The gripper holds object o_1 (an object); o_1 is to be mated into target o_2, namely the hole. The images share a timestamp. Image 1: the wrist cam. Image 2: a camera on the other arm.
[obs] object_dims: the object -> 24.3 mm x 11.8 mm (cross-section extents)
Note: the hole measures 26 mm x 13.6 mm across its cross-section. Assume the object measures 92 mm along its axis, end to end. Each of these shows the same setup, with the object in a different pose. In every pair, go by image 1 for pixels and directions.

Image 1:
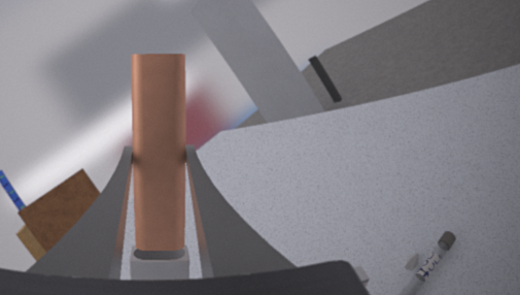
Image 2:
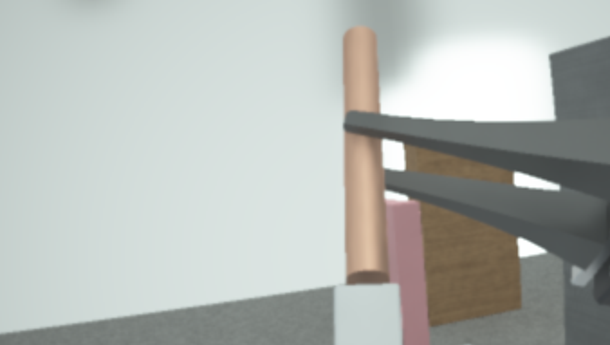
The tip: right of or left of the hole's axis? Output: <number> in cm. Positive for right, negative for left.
0.04
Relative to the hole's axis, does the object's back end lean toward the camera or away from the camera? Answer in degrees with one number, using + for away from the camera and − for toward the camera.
0
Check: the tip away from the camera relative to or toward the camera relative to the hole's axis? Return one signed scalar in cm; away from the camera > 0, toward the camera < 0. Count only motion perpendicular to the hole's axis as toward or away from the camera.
-0.03
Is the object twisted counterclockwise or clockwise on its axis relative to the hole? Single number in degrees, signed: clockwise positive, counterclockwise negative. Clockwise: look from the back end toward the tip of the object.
0
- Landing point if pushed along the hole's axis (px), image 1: (160, 253)

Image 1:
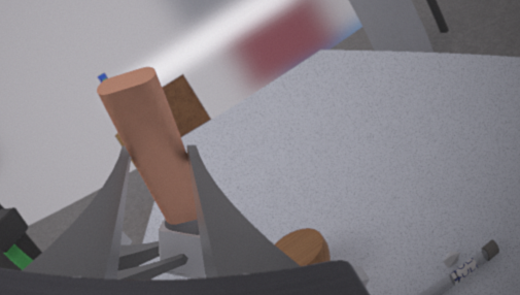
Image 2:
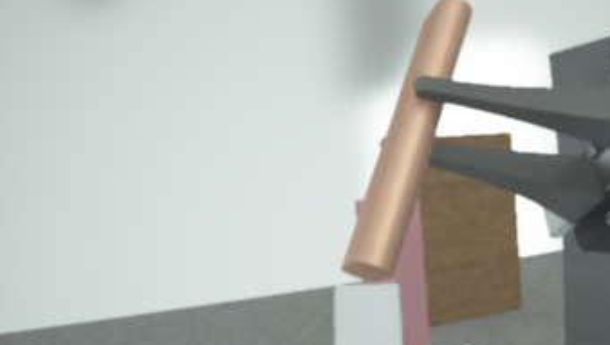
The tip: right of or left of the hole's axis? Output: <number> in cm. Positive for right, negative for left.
-0.03
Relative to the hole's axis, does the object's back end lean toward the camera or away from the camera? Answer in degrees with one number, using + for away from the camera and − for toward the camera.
-16
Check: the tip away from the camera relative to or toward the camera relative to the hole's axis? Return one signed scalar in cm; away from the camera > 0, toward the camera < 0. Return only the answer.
0.01
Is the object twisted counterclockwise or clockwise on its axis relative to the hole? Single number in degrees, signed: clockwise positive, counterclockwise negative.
-19
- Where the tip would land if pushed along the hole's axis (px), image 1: (185, 225)

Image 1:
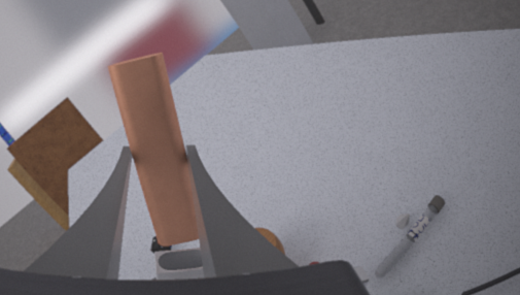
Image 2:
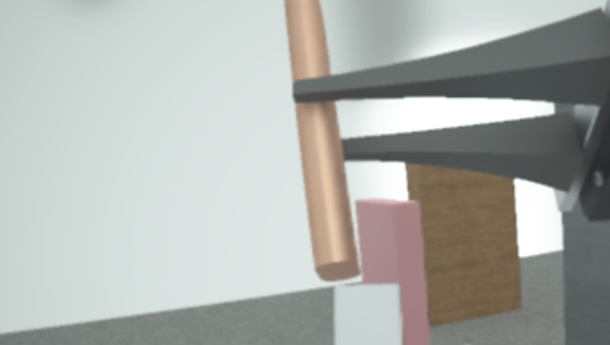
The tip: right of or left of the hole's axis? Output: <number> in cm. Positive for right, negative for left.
-0.12
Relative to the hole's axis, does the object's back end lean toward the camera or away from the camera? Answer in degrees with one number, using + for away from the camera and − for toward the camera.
5
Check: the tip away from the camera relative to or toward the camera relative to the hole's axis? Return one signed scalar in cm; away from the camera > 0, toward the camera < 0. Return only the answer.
0.77
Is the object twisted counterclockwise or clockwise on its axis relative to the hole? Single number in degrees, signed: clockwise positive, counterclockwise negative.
4
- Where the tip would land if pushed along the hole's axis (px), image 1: (181, 249)

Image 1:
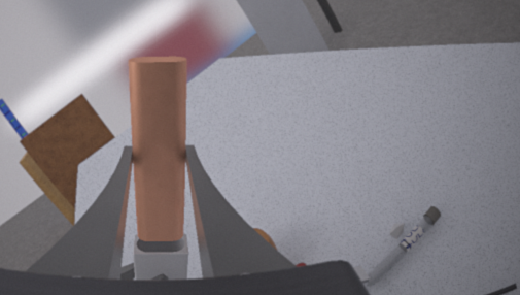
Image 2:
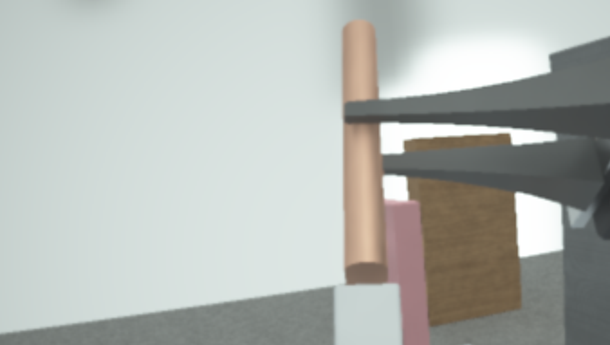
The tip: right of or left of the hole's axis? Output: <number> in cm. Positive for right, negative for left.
0.00
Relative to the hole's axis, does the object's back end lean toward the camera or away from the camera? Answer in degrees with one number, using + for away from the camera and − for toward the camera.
0
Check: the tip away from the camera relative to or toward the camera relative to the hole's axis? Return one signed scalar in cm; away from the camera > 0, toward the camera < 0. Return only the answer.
0.00
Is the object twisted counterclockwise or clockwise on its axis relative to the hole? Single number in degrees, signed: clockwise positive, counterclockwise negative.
0
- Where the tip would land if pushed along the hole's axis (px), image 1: (160, 243)

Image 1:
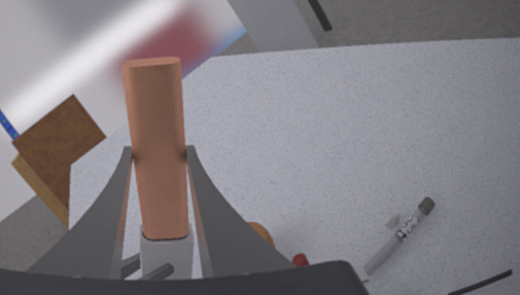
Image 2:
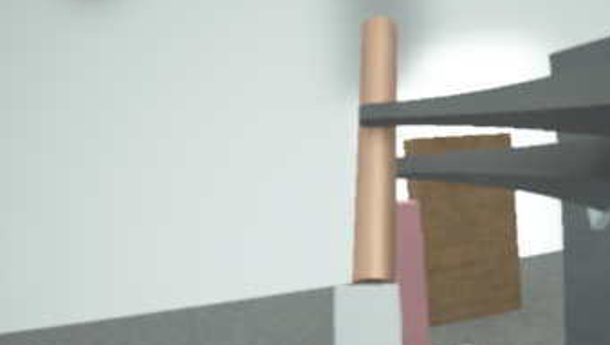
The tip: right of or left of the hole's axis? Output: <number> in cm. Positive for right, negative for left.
0.01
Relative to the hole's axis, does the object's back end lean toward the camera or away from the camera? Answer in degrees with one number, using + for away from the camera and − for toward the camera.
-3
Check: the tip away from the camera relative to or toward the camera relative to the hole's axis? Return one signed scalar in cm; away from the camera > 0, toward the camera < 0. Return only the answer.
-0.22
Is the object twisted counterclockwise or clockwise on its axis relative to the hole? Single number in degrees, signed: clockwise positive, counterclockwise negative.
2
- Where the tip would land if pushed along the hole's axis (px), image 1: (166, 235)
